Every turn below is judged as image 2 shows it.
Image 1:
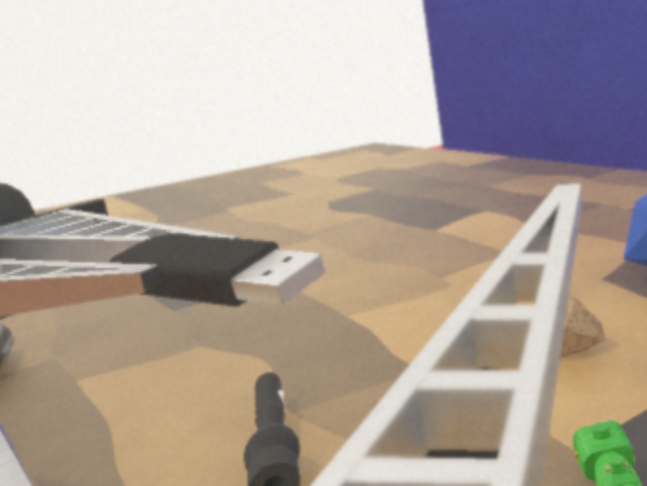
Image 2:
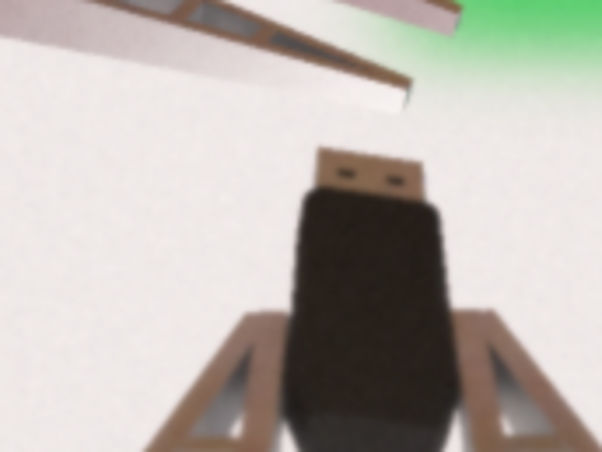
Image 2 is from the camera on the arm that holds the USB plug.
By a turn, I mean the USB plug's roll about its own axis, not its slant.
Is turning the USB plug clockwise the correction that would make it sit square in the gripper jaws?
No
